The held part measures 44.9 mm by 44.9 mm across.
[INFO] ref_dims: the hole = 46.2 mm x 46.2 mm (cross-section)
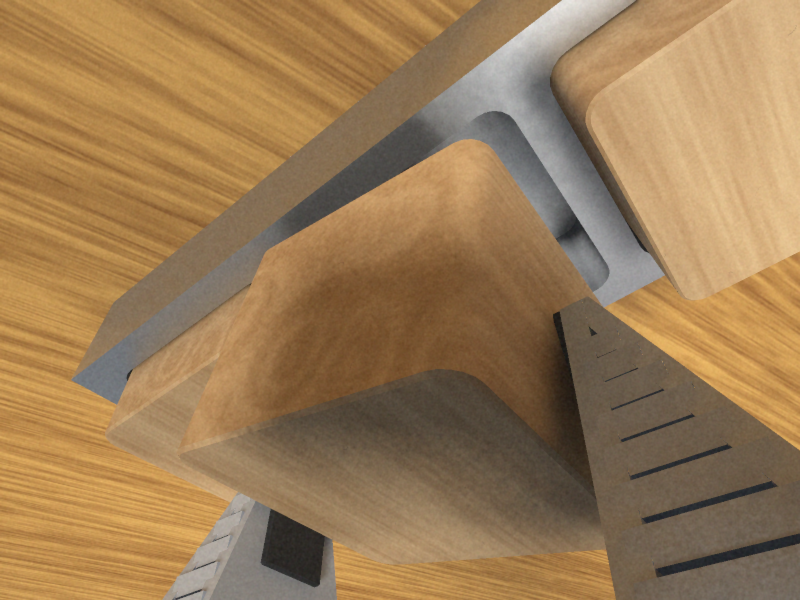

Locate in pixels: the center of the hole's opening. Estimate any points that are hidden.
(459, 267)

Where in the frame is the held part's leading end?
(435, 289)

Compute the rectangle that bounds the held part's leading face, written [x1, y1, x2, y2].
[259, 131, 611, 383]

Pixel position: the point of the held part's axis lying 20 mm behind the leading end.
(422, 387)

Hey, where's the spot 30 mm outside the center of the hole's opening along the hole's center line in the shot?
(486, 384)

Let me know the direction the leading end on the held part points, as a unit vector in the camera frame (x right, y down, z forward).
[0.14, -0.74, 0.65]

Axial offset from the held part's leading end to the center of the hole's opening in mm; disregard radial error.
11.5 mm

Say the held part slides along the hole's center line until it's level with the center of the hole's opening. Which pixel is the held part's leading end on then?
(429, 251)

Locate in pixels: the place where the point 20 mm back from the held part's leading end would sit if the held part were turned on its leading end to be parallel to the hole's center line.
(450, 376)

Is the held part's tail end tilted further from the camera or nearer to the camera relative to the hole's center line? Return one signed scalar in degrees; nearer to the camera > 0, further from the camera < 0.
-6

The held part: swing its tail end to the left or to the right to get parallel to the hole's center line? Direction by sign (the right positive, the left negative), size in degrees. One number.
13

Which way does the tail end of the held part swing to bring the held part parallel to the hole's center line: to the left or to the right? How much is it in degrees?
13° right

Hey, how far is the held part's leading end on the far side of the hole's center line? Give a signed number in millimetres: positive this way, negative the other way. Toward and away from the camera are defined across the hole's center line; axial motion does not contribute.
-5.2
